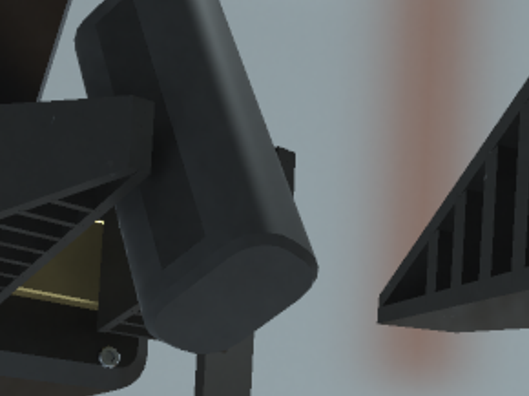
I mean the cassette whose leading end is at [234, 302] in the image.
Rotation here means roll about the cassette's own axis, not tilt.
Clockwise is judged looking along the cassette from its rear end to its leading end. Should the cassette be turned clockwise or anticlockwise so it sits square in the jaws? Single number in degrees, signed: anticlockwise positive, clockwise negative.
-19
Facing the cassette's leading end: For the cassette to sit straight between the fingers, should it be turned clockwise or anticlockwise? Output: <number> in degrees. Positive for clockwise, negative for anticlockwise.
-19
